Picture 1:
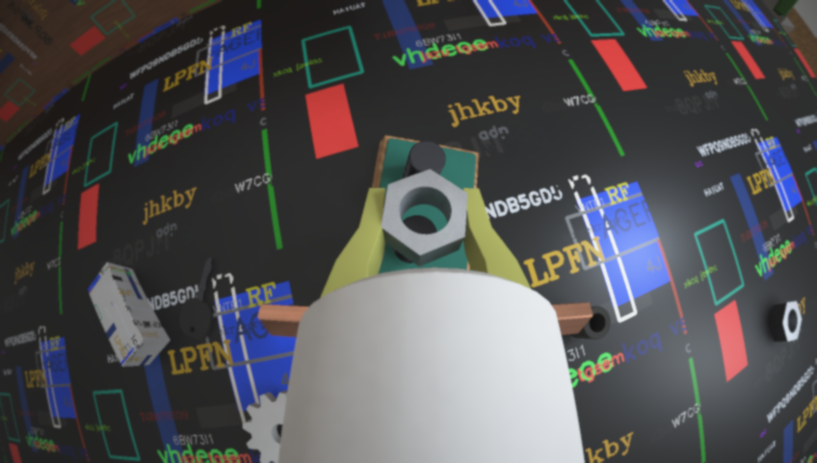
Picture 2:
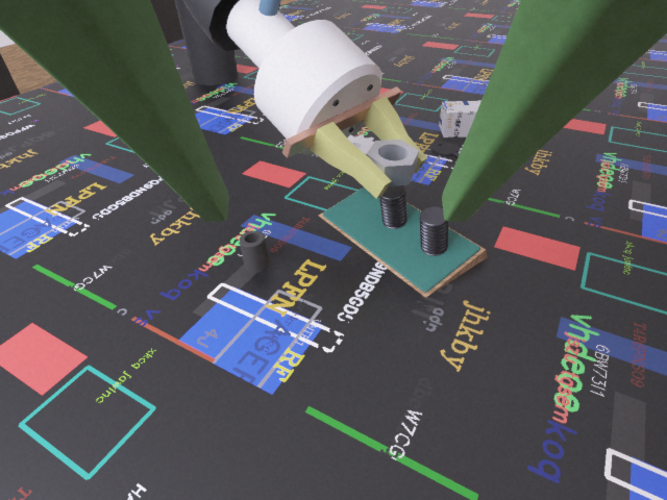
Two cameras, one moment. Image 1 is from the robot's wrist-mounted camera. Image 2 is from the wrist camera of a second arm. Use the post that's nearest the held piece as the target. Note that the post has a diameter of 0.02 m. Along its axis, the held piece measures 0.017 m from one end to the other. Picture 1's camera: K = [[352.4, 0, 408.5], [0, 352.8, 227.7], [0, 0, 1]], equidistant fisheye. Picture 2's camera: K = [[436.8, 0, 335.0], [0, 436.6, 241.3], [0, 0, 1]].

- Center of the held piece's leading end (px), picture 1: (423, 225)
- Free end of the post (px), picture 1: (418, 234)
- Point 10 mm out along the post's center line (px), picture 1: (421, 229)
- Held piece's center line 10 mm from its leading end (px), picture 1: (424, 216)
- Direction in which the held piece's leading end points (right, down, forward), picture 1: [0.01, 0.36, 0.93]
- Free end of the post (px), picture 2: (392, 190)
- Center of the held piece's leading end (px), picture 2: (390, 172)
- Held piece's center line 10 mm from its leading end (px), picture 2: (391, 160)
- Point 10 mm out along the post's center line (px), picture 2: (391, 179)
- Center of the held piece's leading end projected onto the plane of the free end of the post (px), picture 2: (391, 190)
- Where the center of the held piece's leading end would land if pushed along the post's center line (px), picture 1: (418, 234)
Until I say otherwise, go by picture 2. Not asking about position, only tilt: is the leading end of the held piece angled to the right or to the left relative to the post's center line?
Left
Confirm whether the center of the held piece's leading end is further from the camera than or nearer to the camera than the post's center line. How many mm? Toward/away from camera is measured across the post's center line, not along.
0 mm
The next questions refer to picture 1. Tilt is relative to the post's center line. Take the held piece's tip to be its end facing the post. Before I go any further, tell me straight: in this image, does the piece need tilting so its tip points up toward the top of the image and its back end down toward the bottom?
Yes
